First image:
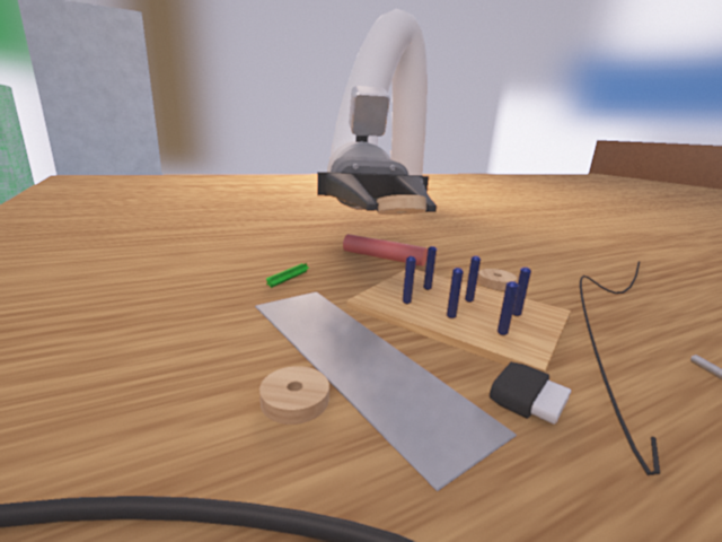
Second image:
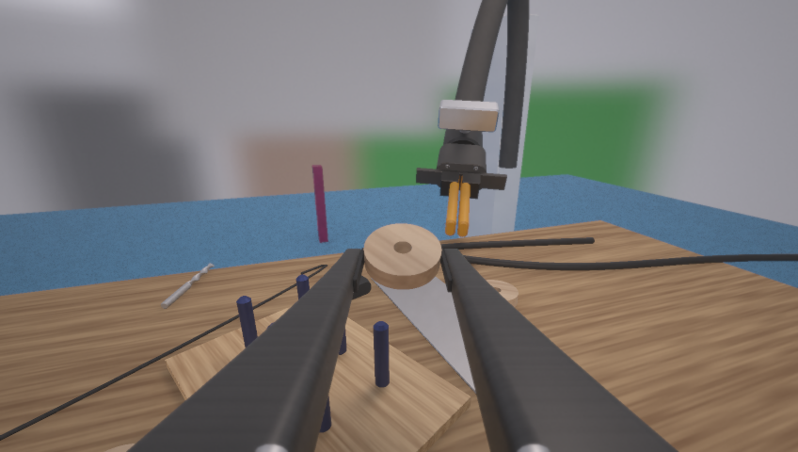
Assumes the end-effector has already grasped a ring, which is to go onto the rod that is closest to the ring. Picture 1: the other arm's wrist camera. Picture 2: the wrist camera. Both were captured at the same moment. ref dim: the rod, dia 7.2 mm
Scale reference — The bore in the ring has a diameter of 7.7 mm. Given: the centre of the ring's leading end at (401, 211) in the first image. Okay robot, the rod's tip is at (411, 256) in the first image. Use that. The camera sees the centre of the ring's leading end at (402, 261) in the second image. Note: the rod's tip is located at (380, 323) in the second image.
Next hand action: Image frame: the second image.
Swing the ring's top 20° away from the camera, pivoting on its bottom. Shift the ring 0.0099 m left and 0.0007 m away from the camera. Then slide it straight on.

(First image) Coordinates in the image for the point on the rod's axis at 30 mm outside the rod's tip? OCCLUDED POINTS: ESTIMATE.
(415, 214)

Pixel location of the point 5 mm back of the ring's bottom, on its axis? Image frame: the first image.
(401, 204)

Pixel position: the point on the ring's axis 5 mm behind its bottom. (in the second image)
(402, 253)

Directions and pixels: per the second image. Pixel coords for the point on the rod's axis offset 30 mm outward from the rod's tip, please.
(379, 264)

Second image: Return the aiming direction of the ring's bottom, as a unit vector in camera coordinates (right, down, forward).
[-0.03, 0.77, 0.64]

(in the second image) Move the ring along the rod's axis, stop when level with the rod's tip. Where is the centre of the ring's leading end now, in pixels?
(402, 323)

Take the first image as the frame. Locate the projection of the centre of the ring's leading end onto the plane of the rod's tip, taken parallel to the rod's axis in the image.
(397, 256)
